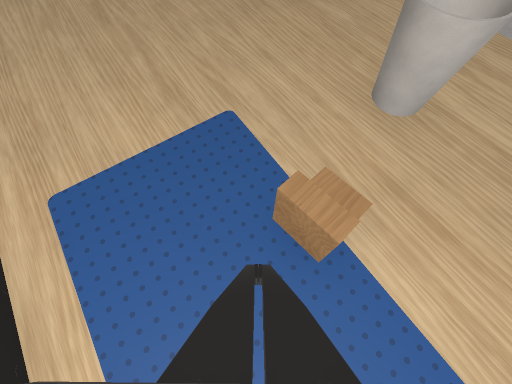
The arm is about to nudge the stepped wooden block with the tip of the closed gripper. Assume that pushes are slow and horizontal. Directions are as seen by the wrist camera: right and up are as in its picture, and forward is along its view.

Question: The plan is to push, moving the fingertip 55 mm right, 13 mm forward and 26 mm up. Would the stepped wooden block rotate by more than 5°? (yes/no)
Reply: yes

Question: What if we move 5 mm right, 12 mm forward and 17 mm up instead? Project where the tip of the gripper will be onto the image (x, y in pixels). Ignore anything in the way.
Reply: (265, 237)

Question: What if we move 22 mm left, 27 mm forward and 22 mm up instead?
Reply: (229, 227)

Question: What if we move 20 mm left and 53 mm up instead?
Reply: (227, 185)
